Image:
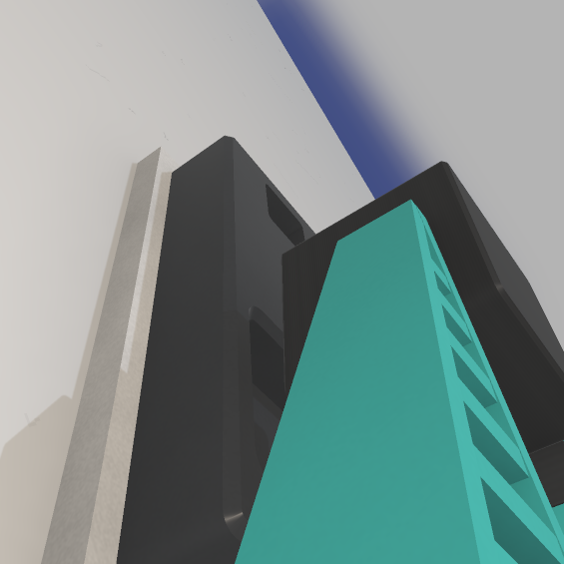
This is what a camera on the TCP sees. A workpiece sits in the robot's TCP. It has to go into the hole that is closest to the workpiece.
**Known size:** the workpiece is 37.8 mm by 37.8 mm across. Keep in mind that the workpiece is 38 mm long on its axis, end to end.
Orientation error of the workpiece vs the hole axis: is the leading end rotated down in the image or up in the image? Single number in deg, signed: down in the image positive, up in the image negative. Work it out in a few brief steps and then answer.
Leading end at (337, 373)
30 mm back along its center line: (477, 303)
If it were straight, that would be at (475, 297)
The difference has a component of 7.5 px down in the image
At about 5.76 px/mm, that's 7.5 / 5.76 = 1.3 mm
Its rear end leans asin(1.3 / 30) = 2° that way, so its leading end points up in the image
=> -2
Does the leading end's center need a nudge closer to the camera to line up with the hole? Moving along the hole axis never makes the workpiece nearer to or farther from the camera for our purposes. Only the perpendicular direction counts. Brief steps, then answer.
Leading end at (337, 373), hole at (317, 434)
Gap along the axis ≈ 12.3 mm
Pushed straight in, it lands at (285, 402)
Its miss has a component of 14.3 px closer to the camera
Scale that way ≈ 1.86 px/mm
Offset = 14.3 / 1.86 = 7.7 mm
=> No
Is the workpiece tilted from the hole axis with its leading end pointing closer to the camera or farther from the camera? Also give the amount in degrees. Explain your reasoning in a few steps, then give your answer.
Leading end at (337, 373)
30 mm back along its center line: (477, 303)
If it were straight, that would be at (475, 297)
The difference has a component of 0.8 px closer to the camera
At about 0.52 px/mm, that's 0.8 / 0.52 = 1.5 mm
Its rear end leans asin(1.5 / 30) = 3° that way, so its leading end points farther from the camera
=> 3° farther
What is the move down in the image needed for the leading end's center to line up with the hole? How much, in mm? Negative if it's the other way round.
8.4
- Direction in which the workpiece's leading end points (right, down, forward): [-0.80, 0.50, 0.33]
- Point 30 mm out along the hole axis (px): (446, 366)
